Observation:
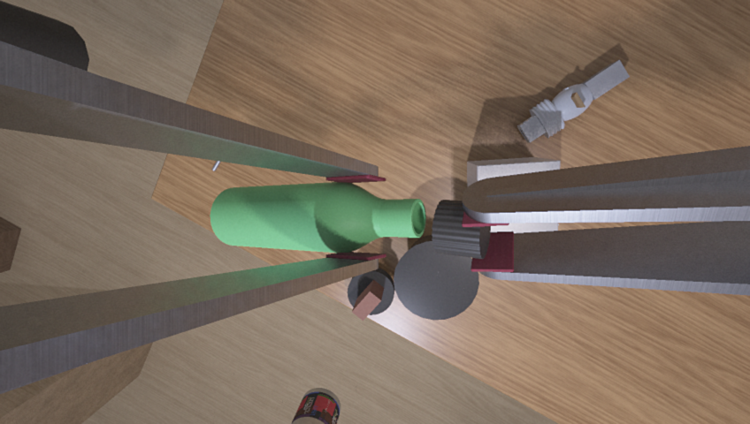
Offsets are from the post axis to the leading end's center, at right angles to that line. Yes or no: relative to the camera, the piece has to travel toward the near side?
Yes
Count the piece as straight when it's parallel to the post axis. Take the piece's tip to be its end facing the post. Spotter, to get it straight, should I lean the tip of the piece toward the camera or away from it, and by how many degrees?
Away from the camera, 2°
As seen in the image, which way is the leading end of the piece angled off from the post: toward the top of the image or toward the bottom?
top
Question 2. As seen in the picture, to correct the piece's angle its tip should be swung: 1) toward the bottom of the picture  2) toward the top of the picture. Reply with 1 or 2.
1
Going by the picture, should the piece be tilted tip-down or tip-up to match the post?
tip-down
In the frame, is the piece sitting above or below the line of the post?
Below
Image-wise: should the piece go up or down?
Up
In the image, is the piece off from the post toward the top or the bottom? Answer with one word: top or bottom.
bottom
